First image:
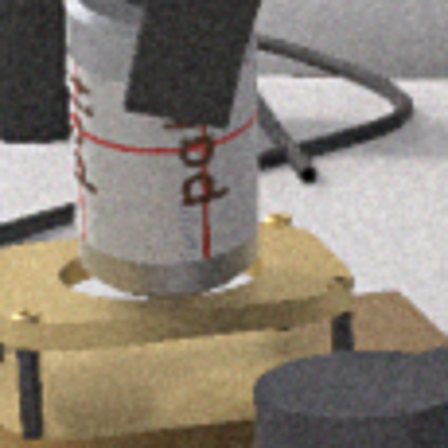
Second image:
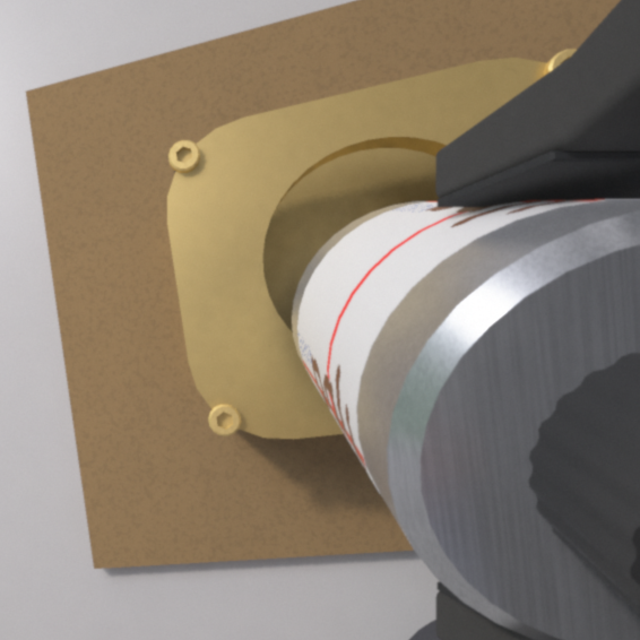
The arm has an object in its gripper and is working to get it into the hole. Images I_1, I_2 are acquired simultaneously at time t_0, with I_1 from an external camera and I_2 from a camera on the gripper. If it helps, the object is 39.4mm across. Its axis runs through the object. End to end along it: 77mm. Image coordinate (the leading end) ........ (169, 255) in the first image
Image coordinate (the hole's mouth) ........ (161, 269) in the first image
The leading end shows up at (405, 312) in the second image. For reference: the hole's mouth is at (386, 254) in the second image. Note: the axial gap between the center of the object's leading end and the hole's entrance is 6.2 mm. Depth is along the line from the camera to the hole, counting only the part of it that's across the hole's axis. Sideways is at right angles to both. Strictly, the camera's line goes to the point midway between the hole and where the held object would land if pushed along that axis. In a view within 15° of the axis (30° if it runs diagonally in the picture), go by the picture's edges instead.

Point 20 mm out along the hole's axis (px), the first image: (157, 181)
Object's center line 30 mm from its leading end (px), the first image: (165, 134)
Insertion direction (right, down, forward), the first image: [0.03, 0.97, 0.22]
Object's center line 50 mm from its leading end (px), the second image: (566, 401)
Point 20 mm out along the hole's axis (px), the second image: (425, 232)
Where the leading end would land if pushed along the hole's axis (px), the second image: (394, 315)
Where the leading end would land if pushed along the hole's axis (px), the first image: (170, 283)

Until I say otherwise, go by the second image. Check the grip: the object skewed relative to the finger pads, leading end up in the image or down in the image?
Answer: Up

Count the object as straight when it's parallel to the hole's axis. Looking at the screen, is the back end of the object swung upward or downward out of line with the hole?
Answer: downward

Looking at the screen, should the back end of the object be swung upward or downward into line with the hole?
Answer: upward

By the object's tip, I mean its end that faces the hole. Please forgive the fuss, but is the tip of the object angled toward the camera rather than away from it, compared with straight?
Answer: No

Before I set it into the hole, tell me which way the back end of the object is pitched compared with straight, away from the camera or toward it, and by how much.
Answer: Toward the camera by 6°
